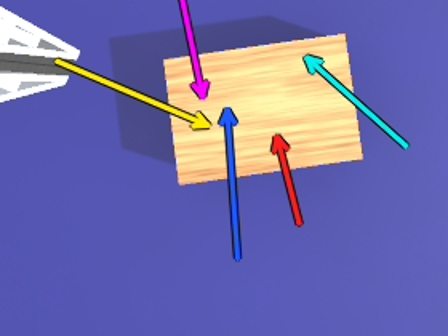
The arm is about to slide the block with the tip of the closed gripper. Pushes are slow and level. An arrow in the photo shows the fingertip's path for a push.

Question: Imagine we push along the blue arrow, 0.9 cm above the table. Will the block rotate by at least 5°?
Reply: Yes
